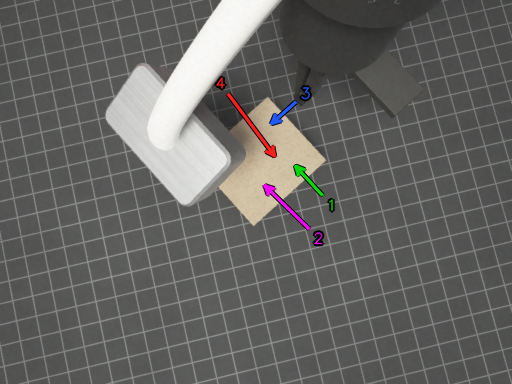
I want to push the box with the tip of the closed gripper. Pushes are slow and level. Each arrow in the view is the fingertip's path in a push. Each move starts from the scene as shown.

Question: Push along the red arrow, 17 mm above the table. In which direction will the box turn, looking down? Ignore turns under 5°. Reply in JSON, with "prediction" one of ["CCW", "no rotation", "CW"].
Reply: {"prediction": "CW"}

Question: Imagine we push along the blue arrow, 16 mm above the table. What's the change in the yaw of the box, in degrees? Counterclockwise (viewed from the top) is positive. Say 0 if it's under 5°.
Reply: 8
